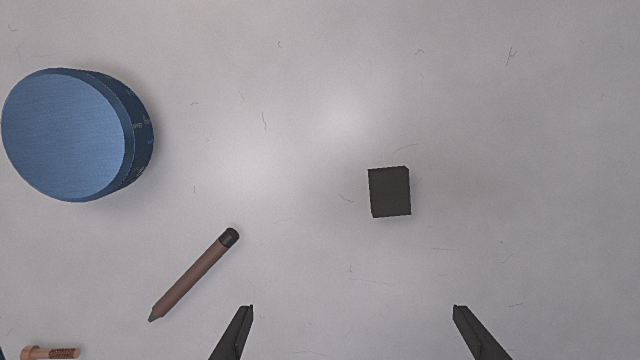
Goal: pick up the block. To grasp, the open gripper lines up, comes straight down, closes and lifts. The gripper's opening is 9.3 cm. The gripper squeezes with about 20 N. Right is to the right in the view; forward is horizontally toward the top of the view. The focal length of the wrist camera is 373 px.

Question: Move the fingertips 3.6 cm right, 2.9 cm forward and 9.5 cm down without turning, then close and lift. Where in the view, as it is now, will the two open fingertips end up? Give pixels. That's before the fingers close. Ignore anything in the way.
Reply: (329, 199) and (463, 198)

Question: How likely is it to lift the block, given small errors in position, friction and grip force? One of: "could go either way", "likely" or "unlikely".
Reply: likely

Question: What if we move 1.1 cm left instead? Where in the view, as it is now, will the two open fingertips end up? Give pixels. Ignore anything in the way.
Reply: (229, 311) and (428, 311)

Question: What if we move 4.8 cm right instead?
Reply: (354, 313) and (556, 312)

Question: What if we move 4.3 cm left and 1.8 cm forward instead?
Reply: (158, 274) and (360, 274)

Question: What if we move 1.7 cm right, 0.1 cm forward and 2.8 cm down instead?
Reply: (295, 281) and (468, 281)
